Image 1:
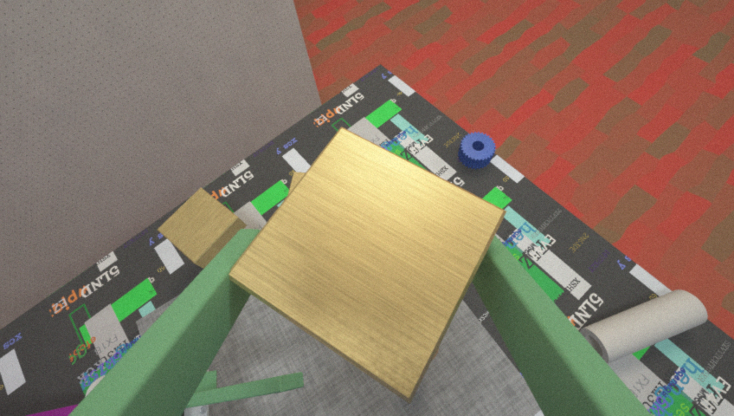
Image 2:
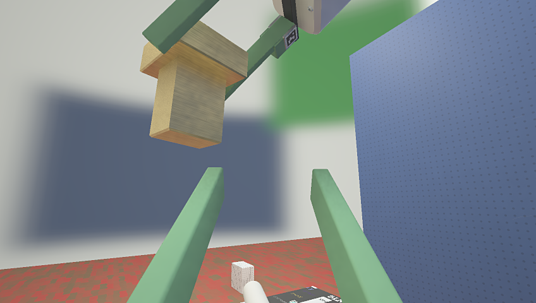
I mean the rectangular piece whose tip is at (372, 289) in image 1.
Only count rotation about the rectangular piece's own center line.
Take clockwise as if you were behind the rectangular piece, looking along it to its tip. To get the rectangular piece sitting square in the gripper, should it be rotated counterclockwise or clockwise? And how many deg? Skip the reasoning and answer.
Counterclockwise, 31 degrees
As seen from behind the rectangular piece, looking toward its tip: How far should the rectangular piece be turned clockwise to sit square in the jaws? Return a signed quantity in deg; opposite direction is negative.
-31
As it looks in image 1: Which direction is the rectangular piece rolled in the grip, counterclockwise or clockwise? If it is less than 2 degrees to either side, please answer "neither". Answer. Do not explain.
Clockwise
